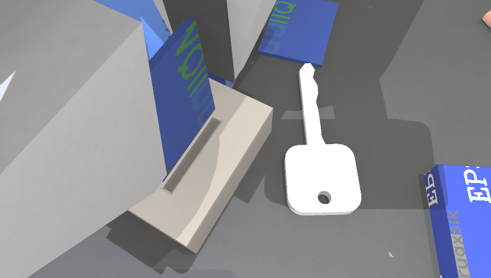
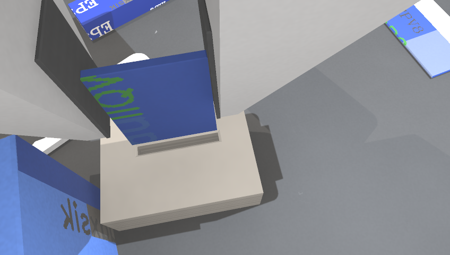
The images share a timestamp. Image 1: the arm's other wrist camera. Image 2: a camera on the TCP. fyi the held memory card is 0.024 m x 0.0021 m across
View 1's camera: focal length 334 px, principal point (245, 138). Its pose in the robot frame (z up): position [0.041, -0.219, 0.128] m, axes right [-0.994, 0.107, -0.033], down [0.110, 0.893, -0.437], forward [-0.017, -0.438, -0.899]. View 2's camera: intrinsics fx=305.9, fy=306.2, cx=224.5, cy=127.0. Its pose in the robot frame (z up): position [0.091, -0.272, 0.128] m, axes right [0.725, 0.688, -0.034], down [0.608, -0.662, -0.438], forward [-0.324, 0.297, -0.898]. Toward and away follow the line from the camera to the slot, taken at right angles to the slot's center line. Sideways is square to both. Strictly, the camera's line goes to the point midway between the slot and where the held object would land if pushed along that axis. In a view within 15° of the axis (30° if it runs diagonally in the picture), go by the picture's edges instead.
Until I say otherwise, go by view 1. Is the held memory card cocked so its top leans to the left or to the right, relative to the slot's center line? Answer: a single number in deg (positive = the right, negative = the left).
0
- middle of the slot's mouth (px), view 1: (192, 151)
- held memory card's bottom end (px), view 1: (187, 142)
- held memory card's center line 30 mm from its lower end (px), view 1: (155, 70)
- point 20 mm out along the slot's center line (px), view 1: (177, 115)
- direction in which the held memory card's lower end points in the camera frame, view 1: [0.03, 0.44, 0.90]
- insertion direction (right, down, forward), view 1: [0.03, 0.44, 0.90]
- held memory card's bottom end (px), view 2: (174, 134)
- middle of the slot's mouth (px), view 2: (177, 142)
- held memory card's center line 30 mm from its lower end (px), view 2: (146, 70)
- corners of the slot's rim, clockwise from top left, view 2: (136, 145), (217, 131), (219, 139), (137, 154)
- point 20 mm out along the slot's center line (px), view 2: (163, 110)
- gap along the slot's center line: 6.3 mm
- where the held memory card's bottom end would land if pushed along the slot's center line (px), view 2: (178, 143)
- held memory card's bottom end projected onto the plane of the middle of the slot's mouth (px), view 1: (191, 152)
